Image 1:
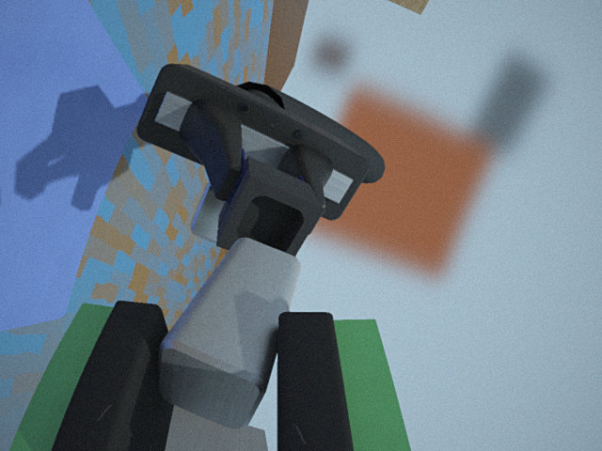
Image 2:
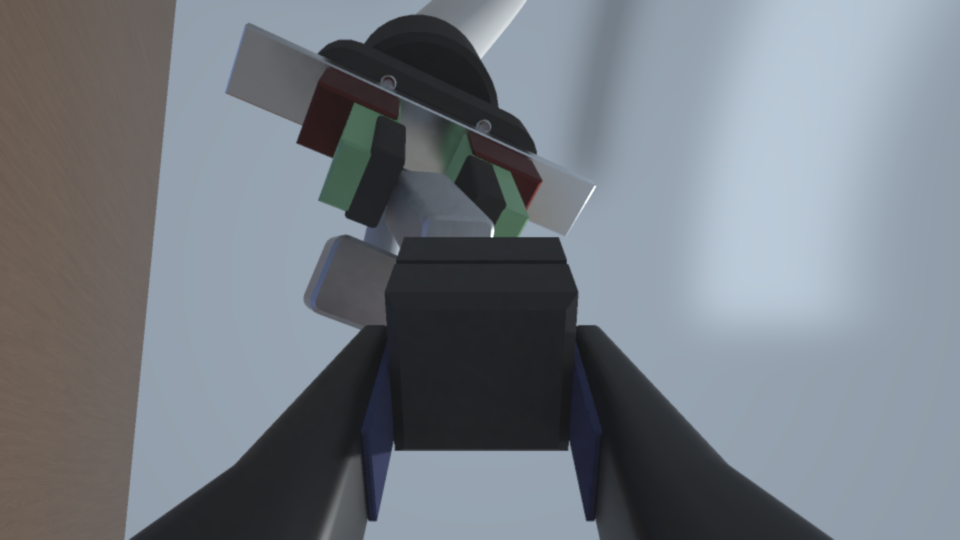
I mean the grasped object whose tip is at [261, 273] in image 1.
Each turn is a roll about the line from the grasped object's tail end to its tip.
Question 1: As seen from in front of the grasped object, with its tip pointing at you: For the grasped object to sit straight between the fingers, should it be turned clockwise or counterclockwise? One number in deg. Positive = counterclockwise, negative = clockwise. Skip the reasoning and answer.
-17
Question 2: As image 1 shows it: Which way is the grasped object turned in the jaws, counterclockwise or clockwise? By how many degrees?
Clockwise, 17°
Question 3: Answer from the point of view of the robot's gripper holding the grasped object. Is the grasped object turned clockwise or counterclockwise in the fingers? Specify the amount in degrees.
Clockwise, 17°
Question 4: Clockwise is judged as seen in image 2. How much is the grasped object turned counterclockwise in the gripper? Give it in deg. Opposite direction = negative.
17
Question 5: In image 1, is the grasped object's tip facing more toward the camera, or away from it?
Away
